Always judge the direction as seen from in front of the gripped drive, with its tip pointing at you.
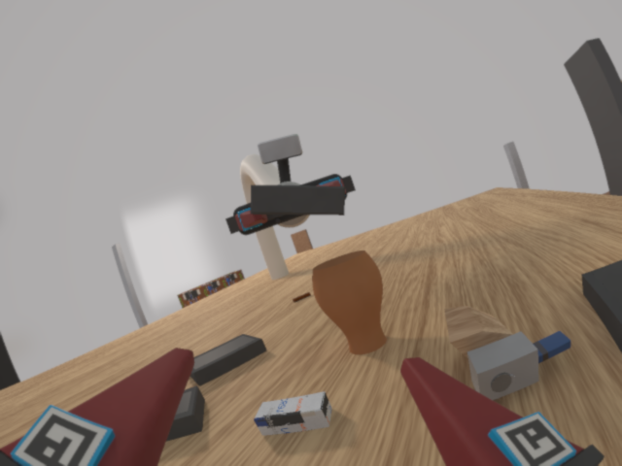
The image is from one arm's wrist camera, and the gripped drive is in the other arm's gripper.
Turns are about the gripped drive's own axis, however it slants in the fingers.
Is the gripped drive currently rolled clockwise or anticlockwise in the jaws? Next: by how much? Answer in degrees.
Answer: 20° clockwise
